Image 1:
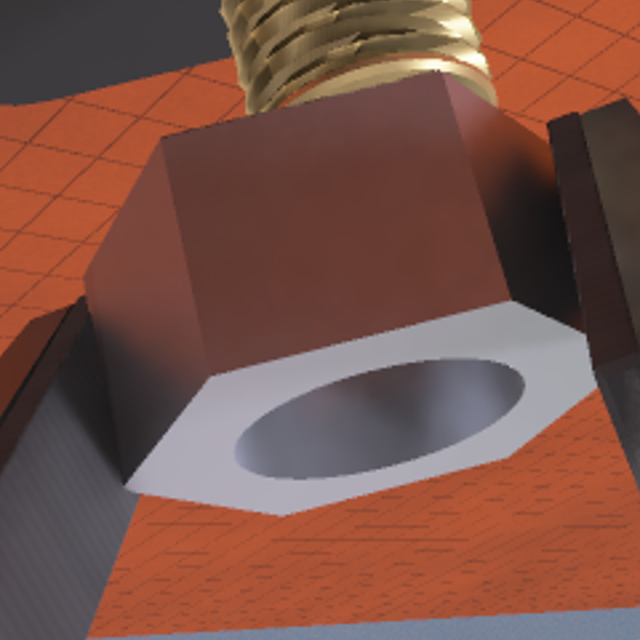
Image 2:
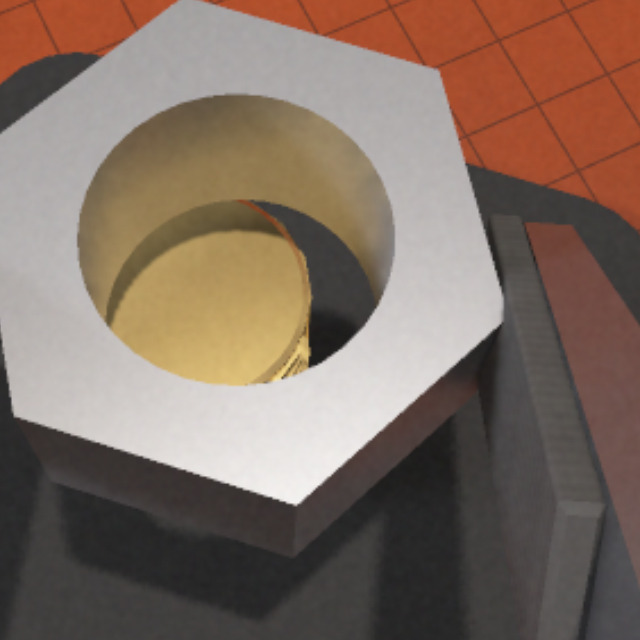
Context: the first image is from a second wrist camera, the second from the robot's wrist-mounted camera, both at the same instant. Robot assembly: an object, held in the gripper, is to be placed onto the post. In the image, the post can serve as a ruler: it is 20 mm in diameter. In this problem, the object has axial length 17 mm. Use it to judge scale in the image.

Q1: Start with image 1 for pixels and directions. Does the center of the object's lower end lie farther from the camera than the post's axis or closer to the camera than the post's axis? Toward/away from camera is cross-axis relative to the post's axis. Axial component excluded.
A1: Closer

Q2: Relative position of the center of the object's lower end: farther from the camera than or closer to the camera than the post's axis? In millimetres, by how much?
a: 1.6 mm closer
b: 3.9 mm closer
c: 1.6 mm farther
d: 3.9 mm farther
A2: b

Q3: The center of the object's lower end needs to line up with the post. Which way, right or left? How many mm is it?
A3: 5.5 mm right

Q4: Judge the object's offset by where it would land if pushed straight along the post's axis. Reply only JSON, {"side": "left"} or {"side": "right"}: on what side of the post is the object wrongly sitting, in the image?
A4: {"side": "left"}

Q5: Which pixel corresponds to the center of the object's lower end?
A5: [327, 212]

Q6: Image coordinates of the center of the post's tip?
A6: [381, 137]

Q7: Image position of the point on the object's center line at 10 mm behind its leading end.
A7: [358, 333]

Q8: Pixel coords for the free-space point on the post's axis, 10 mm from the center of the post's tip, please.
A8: [412, 248]

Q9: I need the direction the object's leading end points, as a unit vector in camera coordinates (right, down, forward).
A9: [-0.25, -0.89, 0.38]

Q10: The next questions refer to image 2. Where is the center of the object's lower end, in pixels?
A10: [242, 323]

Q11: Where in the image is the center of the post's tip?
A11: [192, 292]

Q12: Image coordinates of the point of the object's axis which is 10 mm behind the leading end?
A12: [239, 274]

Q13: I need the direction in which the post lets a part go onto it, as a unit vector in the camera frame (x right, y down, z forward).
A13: [-0.04, 0.35, 0.94]

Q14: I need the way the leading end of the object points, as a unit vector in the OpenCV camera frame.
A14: [-0.04, 0.35, 0.94]

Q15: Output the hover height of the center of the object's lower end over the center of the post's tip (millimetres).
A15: 7.2

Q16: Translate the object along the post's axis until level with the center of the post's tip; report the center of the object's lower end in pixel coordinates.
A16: [243, 354]

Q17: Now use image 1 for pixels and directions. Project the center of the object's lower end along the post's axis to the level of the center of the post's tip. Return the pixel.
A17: [306, 130]

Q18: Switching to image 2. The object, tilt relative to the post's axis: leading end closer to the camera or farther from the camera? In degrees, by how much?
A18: 0 deg
